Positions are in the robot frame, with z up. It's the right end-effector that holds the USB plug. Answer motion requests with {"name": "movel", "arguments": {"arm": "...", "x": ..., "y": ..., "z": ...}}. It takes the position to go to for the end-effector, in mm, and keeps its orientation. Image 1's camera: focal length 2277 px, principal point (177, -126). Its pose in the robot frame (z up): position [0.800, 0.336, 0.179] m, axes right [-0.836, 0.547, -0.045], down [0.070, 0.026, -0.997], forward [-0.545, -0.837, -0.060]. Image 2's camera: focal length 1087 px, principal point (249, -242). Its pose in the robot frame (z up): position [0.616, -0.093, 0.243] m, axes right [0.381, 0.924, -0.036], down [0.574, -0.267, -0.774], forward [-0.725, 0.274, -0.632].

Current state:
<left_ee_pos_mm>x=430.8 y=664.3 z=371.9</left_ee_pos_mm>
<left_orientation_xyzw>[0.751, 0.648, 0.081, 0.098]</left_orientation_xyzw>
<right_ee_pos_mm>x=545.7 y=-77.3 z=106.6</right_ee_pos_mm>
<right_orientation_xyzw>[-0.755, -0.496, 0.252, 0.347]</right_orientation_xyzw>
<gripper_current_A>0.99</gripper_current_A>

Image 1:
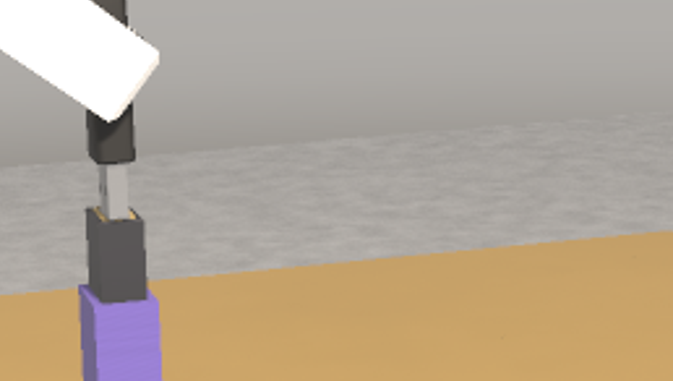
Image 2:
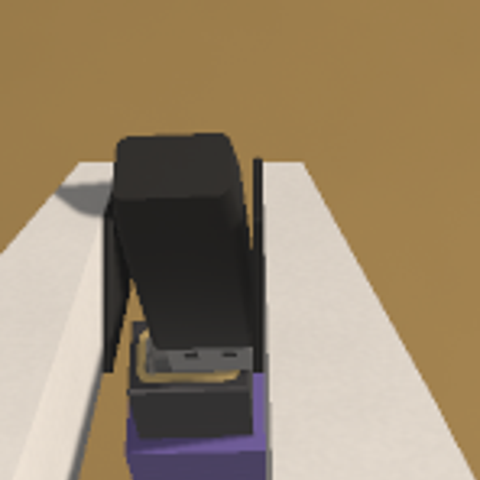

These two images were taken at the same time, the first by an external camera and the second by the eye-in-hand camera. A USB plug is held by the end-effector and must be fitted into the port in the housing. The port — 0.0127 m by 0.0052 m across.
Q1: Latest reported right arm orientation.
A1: [-0.755, -0.496, 0.252, 0.347]
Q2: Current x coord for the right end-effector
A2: 545.7 mm
